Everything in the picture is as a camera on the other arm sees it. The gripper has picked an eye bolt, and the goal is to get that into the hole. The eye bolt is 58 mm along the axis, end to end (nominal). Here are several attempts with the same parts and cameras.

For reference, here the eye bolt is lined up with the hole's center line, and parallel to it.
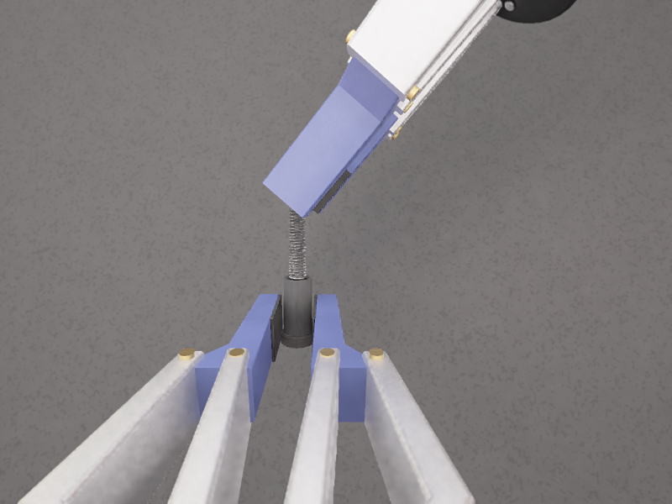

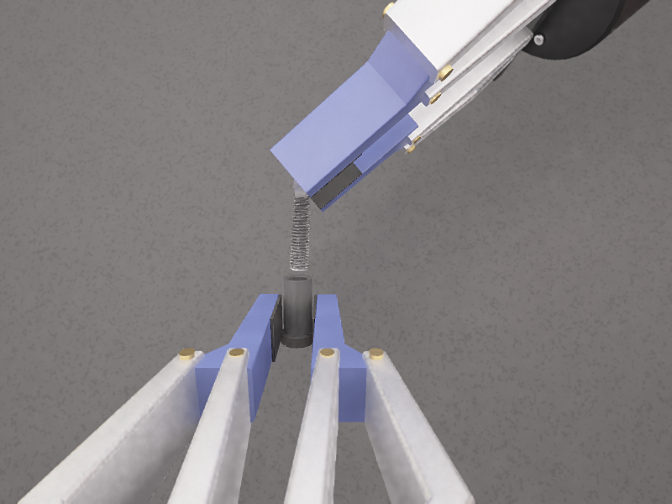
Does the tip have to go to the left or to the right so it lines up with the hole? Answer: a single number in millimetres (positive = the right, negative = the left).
-1
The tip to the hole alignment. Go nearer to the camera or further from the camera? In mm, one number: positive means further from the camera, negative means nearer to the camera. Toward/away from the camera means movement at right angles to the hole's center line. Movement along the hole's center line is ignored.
8
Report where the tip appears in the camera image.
(298, 269)
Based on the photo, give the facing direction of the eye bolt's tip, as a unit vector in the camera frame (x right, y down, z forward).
[-0.06, 0.99, 0.15]

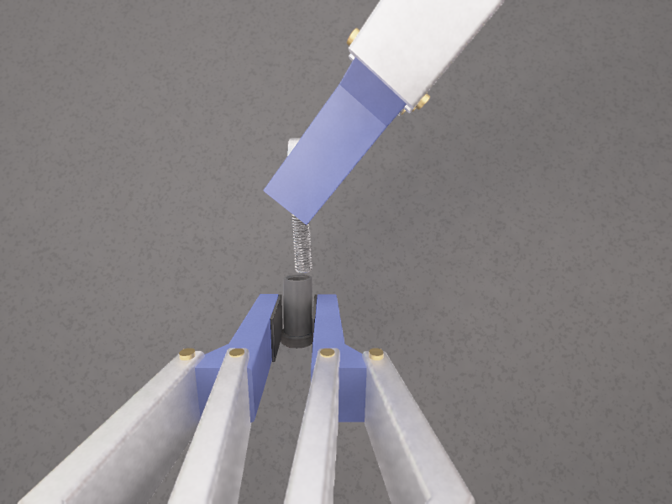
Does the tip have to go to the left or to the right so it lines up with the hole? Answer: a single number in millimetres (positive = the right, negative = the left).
-3
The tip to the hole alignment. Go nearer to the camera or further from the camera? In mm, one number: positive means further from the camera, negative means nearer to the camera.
-2
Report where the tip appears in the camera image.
(303, 269)
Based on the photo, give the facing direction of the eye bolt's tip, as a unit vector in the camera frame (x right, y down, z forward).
[0.02, 0.94, 0.35]

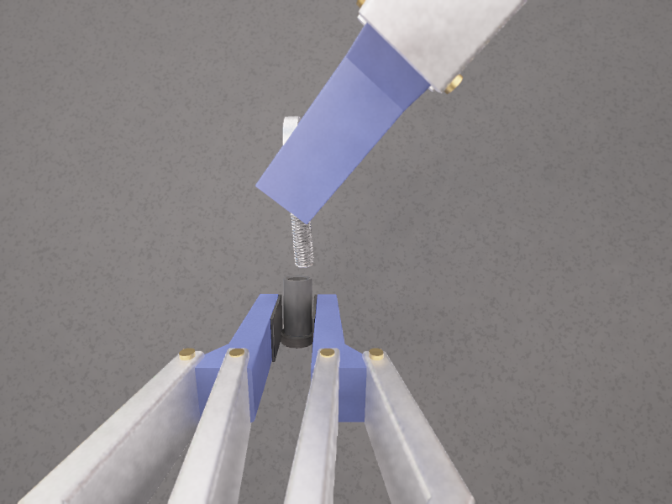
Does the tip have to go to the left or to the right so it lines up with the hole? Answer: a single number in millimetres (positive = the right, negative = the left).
-3
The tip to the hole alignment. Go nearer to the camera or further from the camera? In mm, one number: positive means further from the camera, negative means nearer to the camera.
11
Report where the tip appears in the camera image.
(304, 263)
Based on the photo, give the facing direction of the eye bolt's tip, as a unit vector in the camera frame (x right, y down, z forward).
[0.03, 0.88, 0.48]

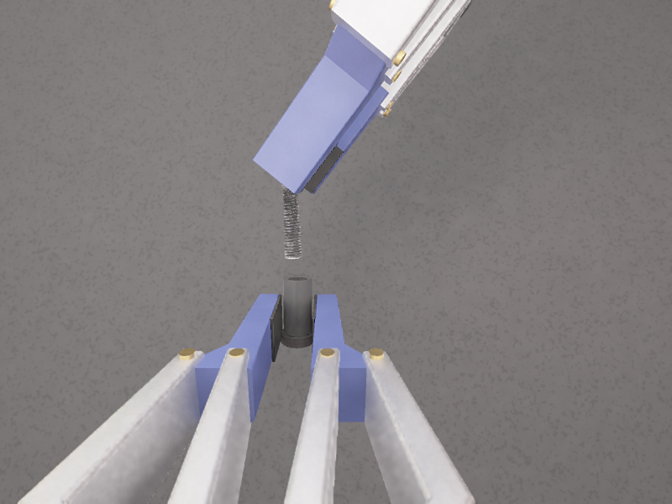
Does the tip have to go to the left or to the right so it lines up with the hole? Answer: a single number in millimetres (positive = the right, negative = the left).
2
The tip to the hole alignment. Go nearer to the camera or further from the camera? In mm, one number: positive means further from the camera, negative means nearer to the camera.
-1
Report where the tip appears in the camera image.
(293, 257)
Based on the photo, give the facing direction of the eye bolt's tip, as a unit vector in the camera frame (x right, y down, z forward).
[0.03, 0.99, 0.17]

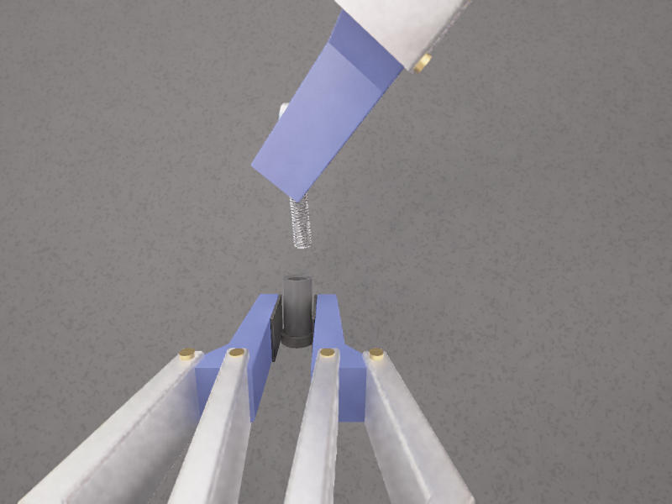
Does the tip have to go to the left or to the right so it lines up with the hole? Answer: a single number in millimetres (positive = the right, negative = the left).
-3
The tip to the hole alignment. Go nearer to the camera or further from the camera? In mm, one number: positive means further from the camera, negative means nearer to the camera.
2
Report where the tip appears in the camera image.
(303, 244)
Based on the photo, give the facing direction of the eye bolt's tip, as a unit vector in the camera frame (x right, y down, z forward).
[0.04, 0.88, 0.47]

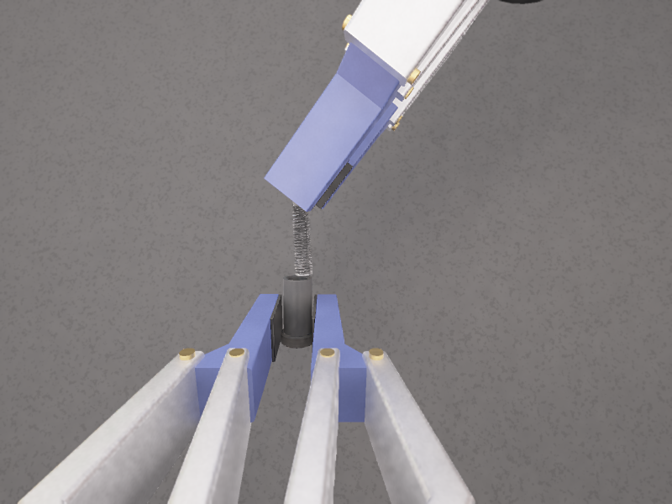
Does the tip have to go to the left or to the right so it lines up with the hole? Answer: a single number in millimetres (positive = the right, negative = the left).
-3
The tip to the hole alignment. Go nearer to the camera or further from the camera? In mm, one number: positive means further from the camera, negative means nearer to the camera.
3
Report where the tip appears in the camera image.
(303, 274)
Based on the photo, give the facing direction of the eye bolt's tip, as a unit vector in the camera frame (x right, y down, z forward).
[0.04, 0.99, 0.15]

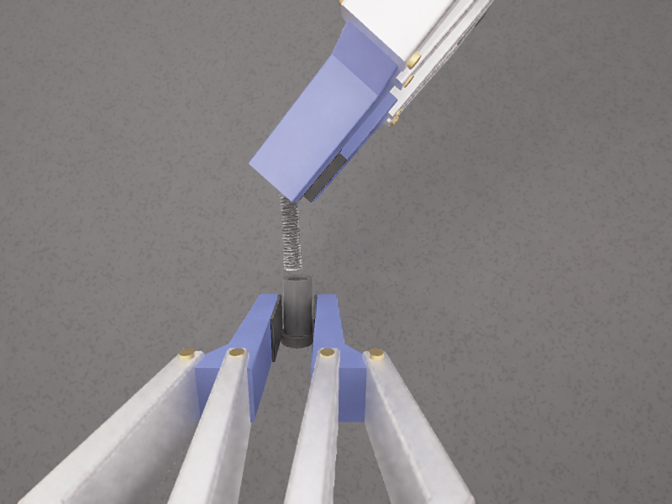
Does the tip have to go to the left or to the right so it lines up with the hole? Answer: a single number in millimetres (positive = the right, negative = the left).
2
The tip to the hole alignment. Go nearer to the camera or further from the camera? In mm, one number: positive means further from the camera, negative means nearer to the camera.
8
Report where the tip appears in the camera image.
(293, 268)
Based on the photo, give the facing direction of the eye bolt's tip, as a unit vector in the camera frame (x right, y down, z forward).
[0.03, 0.98, 0.20]
